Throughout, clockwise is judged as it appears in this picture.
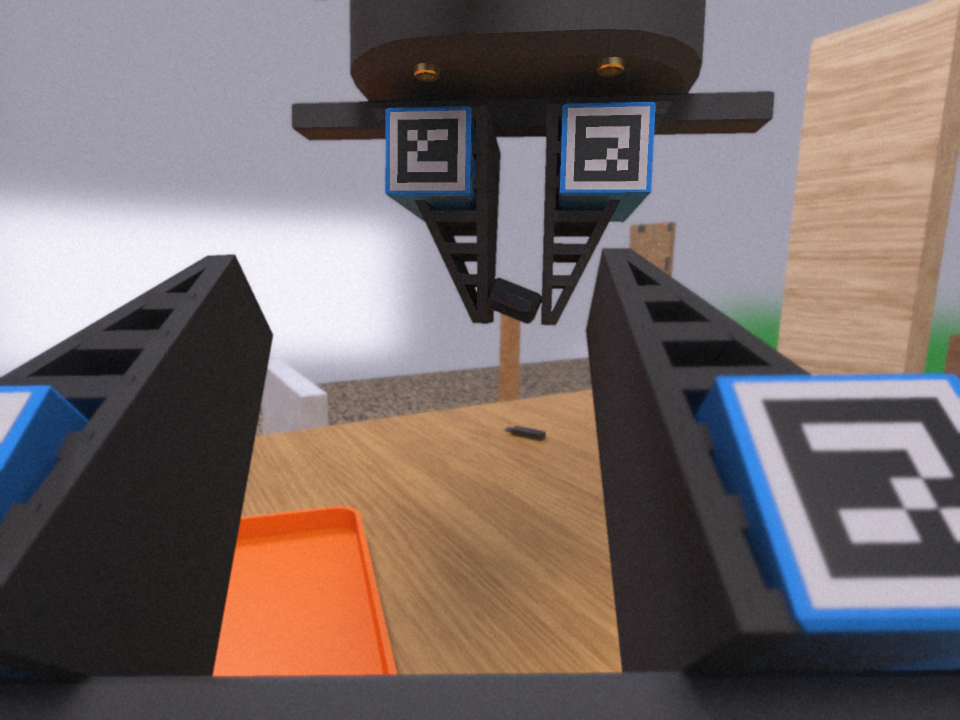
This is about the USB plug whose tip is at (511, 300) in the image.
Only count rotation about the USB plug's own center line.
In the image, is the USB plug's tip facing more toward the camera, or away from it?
toward
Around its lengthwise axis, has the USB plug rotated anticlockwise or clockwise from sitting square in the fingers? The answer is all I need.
clockwise
